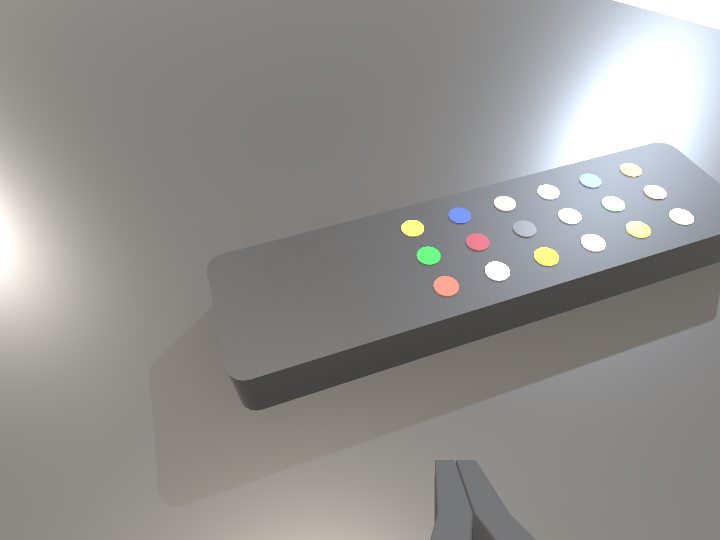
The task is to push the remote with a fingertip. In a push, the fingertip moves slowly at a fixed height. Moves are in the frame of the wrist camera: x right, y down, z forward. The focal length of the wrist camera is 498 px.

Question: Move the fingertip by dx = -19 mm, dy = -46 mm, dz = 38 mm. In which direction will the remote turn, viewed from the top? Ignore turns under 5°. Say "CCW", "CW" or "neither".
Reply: CW

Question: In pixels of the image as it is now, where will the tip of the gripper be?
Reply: (366, 292)

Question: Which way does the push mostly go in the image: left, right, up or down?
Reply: up

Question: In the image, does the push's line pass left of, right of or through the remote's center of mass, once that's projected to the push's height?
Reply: Left of it
